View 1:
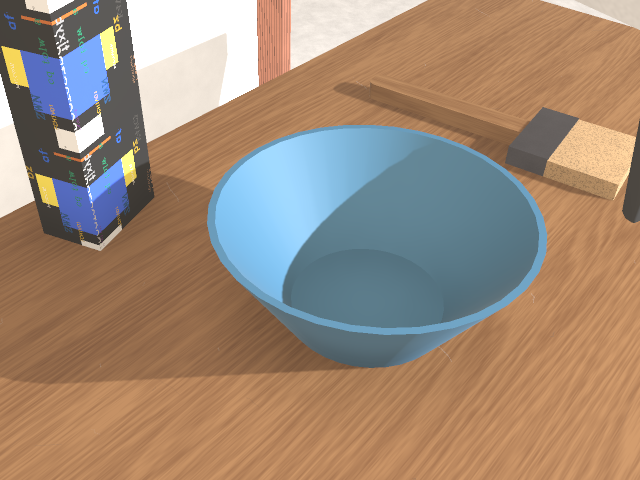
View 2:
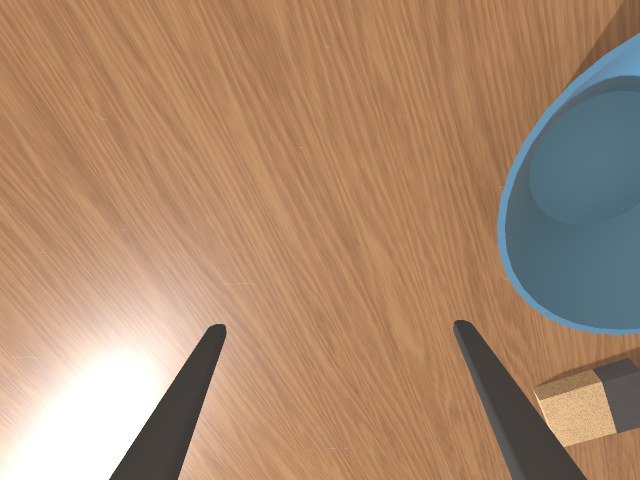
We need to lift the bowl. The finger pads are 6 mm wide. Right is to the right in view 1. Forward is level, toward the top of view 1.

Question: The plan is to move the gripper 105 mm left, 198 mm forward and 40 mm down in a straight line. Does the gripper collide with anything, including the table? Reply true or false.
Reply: false
